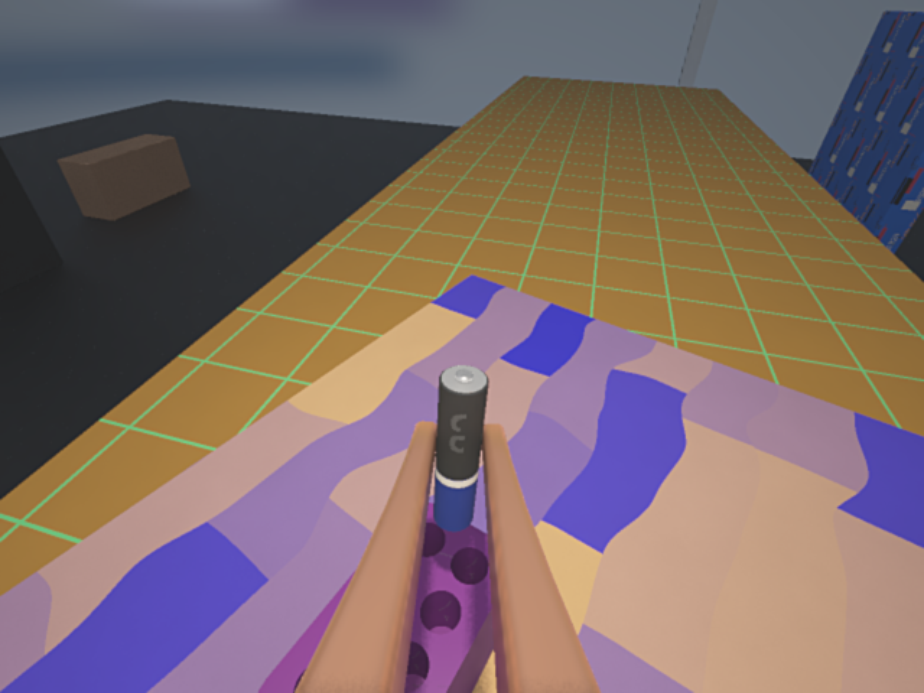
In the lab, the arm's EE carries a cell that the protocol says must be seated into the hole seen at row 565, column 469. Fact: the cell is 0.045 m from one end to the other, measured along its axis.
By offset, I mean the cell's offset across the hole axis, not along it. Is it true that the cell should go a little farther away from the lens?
Yes
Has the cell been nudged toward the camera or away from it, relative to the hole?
Toward it
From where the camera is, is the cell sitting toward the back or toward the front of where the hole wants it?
front
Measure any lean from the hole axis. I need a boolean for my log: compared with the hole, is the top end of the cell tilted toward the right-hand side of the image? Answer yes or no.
yes
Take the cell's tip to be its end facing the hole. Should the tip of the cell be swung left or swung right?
It should be swung right.
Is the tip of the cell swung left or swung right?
It's swung left.
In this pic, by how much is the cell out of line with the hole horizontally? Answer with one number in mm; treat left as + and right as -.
+5.2 mm
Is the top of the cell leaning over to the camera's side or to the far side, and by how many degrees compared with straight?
To the far side, 5 degrees.
